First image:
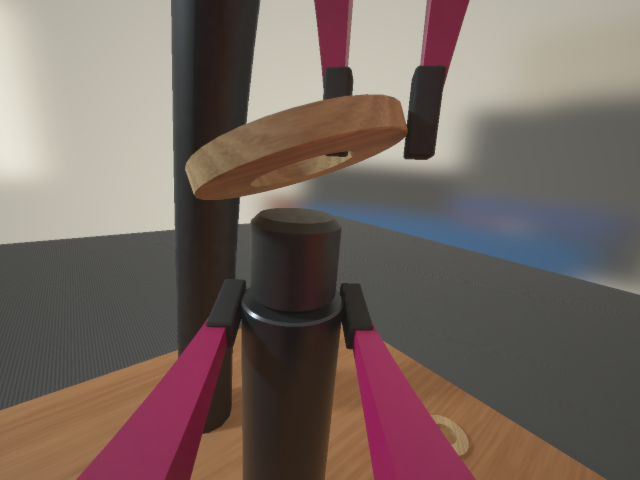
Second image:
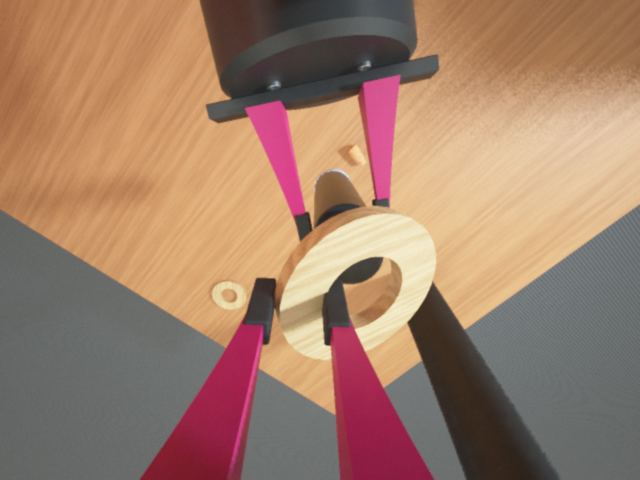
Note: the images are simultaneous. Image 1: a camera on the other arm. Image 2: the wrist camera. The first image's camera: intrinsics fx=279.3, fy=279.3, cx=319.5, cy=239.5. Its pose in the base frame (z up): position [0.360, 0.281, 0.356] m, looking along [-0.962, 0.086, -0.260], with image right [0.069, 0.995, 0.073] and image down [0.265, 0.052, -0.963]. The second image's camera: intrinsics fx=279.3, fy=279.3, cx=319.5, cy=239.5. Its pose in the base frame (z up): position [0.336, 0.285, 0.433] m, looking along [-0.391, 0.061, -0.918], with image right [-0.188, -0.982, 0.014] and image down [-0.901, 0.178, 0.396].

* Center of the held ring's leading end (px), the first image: [302, 170]
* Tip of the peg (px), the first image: [297, 214]
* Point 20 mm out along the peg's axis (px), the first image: [301, 133]
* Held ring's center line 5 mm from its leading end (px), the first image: [297, 151]
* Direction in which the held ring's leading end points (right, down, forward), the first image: [0.29, 0.95, 0.11]
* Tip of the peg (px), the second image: [352, 259]
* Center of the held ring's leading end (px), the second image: [355, 283]
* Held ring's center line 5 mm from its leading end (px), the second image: [362, 292]
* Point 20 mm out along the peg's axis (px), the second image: [360, 288]
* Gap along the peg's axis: 11.2 mm
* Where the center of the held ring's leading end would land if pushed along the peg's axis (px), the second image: [351, 267]
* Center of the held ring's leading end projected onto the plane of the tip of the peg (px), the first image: [300, 212]
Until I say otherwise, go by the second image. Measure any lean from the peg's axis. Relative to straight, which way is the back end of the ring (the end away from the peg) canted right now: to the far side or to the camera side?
Far side
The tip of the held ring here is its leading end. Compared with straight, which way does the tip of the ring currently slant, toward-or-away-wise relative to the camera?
Toward the camera
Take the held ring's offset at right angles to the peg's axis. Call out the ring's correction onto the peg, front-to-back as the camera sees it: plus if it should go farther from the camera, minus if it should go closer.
-3.3 mm
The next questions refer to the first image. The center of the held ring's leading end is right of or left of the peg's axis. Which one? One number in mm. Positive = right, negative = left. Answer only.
0.9
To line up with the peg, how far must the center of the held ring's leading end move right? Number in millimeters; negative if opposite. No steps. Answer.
-0.9
